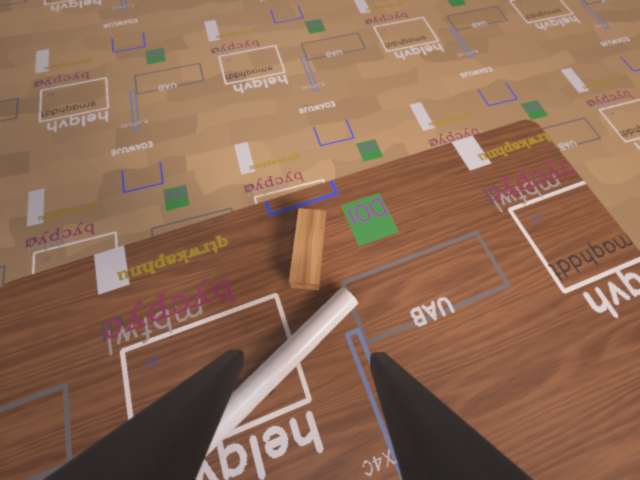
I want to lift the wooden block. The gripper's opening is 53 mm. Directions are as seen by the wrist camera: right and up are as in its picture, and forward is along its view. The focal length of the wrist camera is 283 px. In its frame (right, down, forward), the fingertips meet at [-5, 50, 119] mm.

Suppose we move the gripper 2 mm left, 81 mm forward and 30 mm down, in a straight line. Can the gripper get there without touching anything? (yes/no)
yes

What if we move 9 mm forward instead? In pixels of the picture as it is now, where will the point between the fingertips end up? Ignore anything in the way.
[308, 351]

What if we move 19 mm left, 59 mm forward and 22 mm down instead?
[280, 355]

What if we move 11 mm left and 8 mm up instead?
[280, 340]

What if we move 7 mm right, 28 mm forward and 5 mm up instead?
[323, 327]
